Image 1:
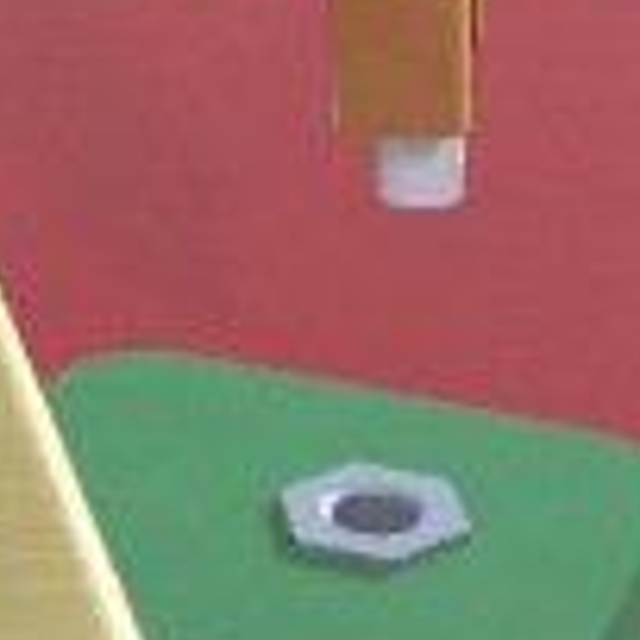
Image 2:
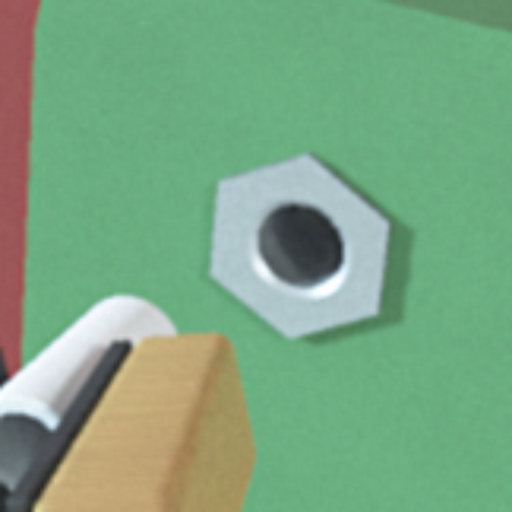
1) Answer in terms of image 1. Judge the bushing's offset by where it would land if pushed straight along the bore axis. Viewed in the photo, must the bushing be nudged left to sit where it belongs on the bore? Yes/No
Yes
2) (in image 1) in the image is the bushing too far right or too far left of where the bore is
too far right
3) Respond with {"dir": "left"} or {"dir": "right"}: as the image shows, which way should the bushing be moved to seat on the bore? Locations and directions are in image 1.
{"dir": "left"}
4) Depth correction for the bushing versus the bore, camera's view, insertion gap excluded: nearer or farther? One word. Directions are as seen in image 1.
nearer
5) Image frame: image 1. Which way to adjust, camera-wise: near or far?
Near.
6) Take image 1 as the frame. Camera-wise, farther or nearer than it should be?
Farther
